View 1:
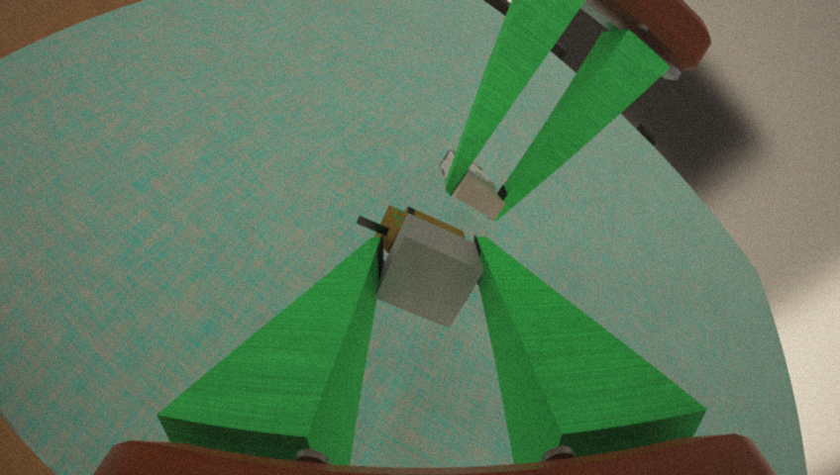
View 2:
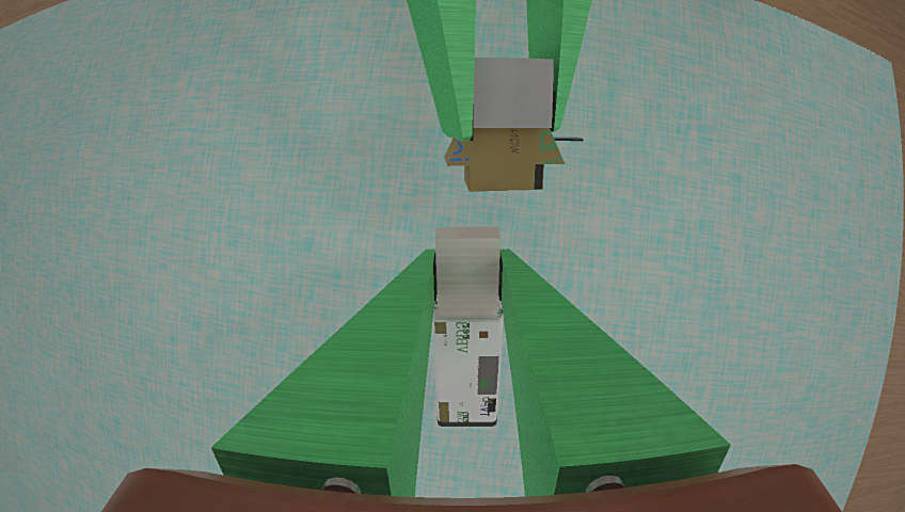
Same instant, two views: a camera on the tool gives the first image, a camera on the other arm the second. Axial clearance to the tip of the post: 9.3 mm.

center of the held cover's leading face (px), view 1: [428, 233]
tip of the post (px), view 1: [480, 200]
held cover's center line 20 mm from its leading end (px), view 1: [428, 251]
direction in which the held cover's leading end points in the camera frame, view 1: [0.02, -0.37, 0.93]
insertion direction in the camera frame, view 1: [0.00, -0.33, 0.94]
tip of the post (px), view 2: [467, 232]
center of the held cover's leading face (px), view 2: [502, 184]
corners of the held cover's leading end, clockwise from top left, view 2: [464, 180], [533, 178], [543, 190], [468, 192]
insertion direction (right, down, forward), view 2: [0.02, 0.88, 0.47]
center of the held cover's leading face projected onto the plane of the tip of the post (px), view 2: [502, 207]
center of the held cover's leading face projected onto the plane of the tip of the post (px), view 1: [428, 227]
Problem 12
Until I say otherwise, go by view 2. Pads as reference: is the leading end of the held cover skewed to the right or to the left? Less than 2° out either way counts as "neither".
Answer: neither
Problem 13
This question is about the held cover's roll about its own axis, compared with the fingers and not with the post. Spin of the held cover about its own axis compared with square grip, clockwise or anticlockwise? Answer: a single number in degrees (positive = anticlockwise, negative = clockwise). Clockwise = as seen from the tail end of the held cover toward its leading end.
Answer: -26
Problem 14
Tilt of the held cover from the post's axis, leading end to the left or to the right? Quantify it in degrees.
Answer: 0°
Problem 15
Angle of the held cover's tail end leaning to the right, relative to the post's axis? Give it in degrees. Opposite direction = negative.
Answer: 0
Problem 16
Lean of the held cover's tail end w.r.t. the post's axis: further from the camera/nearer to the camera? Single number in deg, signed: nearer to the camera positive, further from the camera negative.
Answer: -3
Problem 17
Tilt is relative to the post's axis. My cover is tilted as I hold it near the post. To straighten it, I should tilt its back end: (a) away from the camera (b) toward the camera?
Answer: b
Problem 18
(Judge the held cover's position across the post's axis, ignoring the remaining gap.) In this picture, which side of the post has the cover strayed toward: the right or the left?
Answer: It has strayed toward the right.
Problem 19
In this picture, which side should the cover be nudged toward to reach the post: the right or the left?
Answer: It should be nudged toward the left.
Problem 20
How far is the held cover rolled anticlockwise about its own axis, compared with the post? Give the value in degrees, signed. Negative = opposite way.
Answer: 6
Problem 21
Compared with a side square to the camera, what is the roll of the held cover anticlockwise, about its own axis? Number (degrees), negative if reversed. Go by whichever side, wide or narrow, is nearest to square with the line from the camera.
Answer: 11
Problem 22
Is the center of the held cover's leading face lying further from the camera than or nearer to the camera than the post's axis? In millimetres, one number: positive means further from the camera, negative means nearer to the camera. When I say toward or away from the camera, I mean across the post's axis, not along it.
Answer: 24.8
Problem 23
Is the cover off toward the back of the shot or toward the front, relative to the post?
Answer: Toward the back
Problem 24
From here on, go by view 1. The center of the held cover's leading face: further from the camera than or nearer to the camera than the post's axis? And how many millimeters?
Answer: 5.6 mm further
